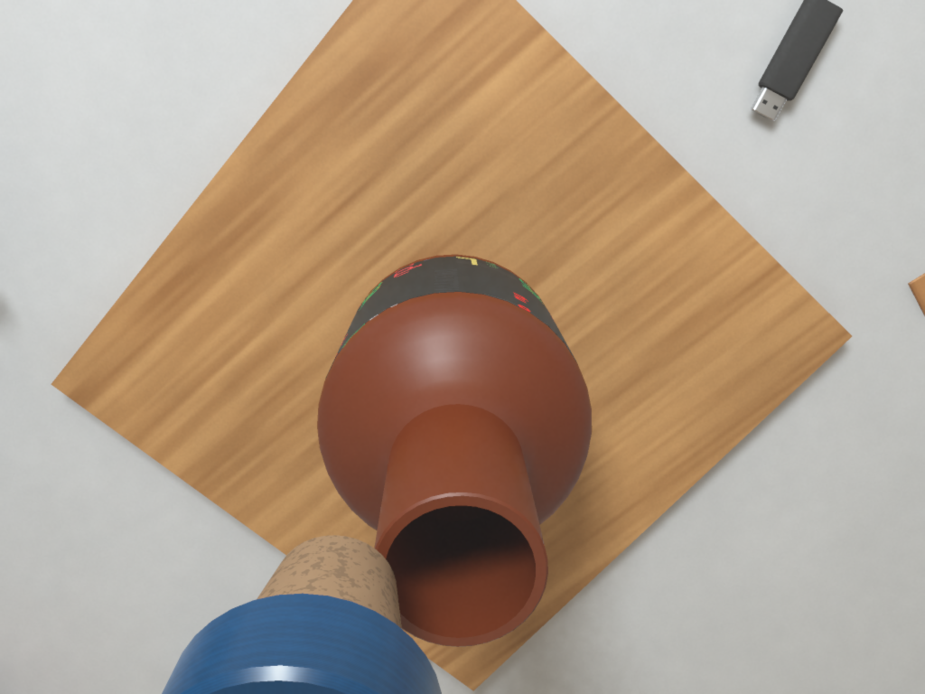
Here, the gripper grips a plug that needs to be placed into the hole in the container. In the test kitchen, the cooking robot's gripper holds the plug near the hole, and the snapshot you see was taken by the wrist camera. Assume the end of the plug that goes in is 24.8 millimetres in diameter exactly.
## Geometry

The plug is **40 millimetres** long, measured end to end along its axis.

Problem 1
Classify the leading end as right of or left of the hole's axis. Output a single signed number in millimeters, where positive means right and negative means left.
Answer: -19.9
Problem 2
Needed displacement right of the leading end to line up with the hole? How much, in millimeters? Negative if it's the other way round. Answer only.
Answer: 19.9
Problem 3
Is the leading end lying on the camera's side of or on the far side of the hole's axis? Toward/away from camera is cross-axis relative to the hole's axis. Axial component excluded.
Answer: far side
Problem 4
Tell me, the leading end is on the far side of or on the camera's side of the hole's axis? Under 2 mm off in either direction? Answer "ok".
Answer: far side
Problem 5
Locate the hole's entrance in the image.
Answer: [460, 573]
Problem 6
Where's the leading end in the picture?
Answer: [335, 589]
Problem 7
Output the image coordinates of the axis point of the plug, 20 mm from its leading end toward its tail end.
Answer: [314, 677]
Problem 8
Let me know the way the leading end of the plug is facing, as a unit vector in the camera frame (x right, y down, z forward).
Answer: [-0.02, -0.28, 0.96]
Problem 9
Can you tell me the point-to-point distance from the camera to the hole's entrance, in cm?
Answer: 13.0 cm
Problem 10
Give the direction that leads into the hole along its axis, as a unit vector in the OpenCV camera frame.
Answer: [-0.02, -0.29, 0.96]
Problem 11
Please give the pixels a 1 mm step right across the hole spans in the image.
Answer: 6.0
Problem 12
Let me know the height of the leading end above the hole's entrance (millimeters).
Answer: 3.5 mm
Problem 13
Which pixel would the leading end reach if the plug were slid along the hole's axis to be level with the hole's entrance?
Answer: [338, 576]
